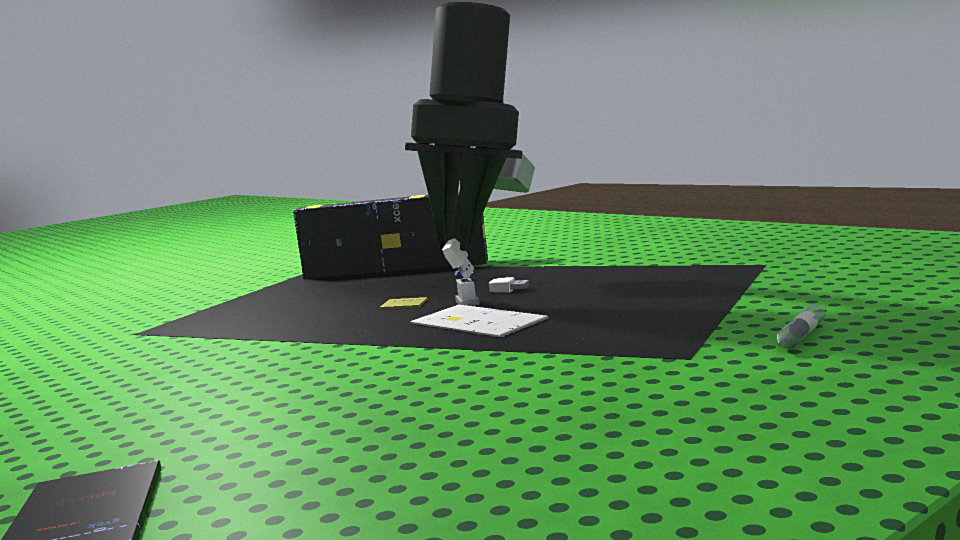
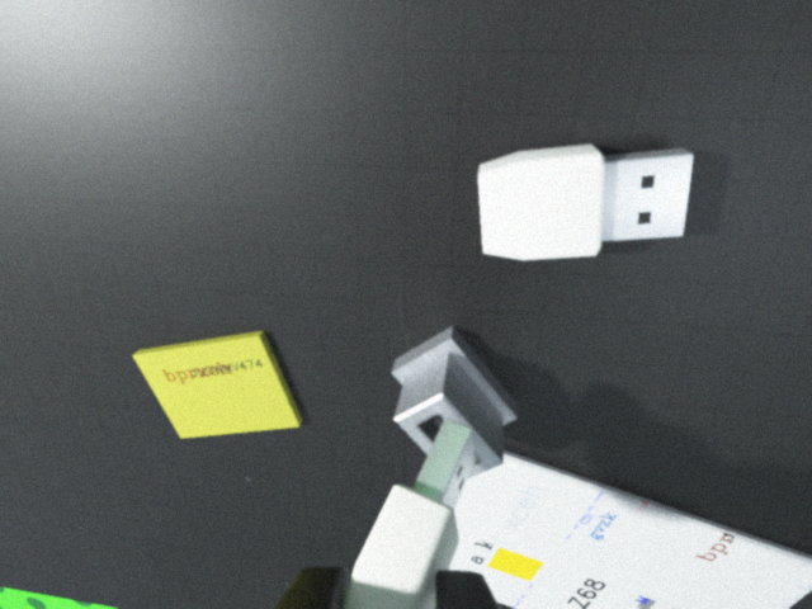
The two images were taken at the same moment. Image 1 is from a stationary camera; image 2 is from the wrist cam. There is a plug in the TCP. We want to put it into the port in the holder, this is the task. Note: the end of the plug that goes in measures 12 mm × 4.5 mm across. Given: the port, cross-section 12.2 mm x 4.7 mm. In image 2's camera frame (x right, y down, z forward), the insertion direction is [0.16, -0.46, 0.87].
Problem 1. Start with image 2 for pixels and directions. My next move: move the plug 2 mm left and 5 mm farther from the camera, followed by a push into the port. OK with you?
Not yet. Swing the plug's back end 17 deg right and 24 deg closer to the camera, pivoting on its tip. Twist it 38 deg counterclockwise, as seen from its back end. Then make that move, and slide it straight in.
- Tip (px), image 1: (469, 273)
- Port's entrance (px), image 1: (465, 280)
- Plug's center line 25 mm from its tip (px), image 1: (451, 248)
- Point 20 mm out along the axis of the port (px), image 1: (462, 254)
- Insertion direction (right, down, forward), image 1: [0.11, 0.97, 0.19]
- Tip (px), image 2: (460, 440)
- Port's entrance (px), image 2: (449, 443)
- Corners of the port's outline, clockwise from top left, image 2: (416, 424), (438, 413), (481, 461), (458, 470)
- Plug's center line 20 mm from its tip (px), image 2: (405, 567)
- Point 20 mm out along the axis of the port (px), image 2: (437, 548)
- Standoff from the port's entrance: 4 mm
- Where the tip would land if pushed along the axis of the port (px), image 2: (462, 422)
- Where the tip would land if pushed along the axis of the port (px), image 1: (470, 279)
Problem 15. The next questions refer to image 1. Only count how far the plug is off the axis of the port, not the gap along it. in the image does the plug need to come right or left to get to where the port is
left
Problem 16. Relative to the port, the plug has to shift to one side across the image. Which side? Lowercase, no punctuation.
left
